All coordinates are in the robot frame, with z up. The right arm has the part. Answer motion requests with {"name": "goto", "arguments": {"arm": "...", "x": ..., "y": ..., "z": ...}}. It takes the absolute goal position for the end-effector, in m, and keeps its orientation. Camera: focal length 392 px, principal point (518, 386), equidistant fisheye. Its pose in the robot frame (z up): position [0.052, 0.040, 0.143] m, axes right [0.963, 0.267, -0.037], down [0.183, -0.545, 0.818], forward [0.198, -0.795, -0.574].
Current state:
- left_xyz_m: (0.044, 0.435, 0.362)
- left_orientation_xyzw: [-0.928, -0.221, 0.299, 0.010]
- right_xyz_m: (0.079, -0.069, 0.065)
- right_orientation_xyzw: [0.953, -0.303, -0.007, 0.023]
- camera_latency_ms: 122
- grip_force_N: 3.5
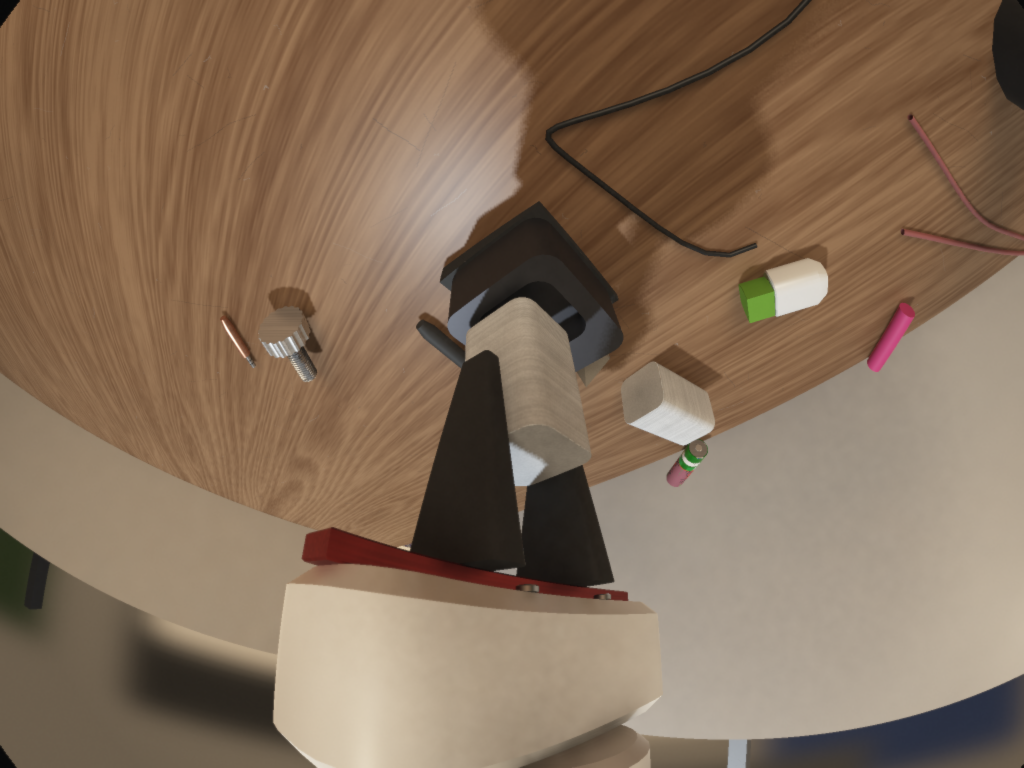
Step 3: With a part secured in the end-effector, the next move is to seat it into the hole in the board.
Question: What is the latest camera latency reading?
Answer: 122 ms

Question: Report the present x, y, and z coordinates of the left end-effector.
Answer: (0.044, 0.435, 0.362)

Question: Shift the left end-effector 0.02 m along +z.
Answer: {"name": "goto", "arguments": {"arm": "left", "x": 0.044, "y": 0.435, "z": 0.382}}
